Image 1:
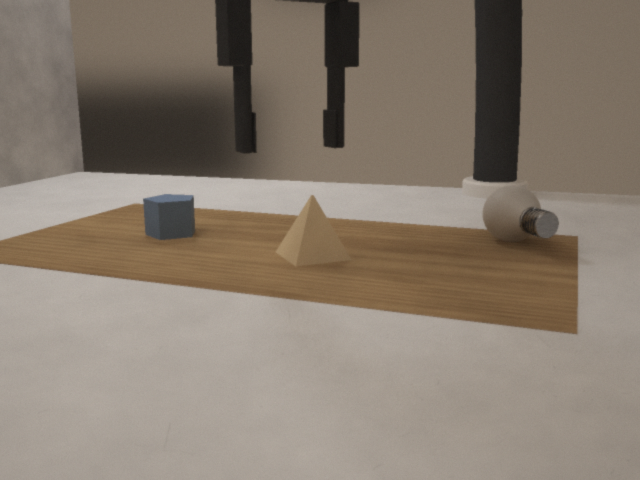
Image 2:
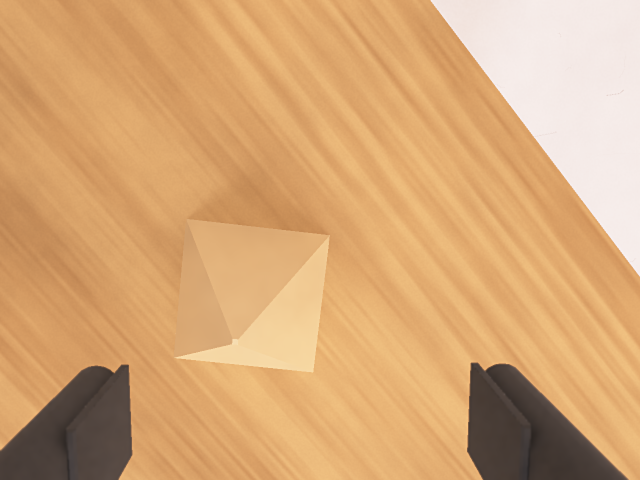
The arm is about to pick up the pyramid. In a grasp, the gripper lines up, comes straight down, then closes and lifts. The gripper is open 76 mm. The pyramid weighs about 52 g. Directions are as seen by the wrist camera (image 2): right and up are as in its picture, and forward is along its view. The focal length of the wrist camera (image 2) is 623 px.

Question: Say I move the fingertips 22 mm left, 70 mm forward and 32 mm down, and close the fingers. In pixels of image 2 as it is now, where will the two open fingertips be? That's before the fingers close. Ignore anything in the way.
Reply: (128, 449) and (354, 447)

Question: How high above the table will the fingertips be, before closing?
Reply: 33 mm

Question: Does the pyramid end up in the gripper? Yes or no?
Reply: No

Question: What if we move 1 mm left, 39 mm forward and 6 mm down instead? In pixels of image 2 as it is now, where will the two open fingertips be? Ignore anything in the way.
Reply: (169, 391) and (433, 390)
